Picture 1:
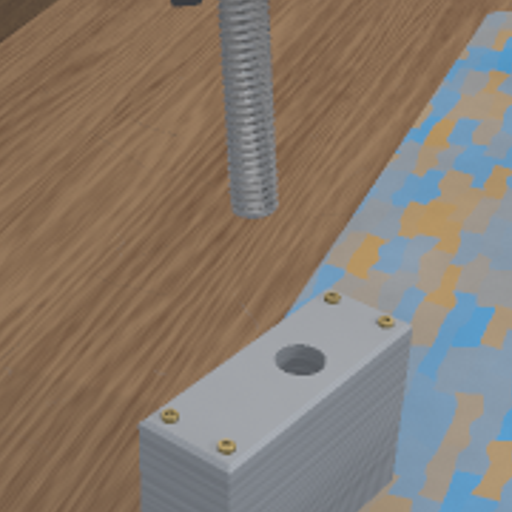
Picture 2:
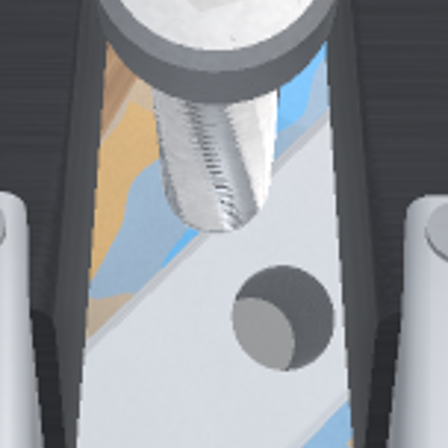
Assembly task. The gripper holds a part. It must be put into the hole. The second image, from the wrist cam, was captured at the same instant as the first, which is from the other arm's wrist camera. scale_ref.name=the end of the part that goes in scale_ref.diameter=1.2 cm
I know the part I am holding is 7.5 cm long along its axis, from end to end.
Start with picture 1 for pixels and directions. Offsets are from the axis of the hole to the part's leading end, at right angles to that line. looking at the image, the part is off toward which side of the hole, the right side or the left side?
the left side

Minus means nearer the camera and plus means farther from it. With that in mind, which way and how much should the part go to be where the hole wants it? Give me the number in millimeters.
-9 mm

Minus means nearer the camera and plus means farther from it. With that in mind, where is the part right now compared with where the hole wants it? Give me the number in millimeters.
+9 mm

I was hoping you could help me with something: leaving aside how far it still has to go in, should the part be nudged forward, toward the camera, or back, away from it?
forward

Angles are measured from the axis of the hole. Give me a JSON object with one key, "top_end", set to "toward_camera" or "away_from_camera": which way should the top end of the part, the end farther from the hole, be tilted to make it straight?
{"top_end": "toward_camera"}

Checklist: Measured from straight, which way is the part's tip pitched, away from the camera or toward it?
The tip is pitched 3.4° toward the camera.

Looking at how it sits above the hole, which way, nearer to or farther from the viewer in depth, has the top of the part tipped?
Away from the viewer

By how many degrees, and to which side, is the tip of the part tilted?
4.9° to the right

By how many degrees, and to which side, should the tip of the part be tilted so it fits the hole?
4.9° to the left

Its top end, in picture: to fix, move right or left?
right
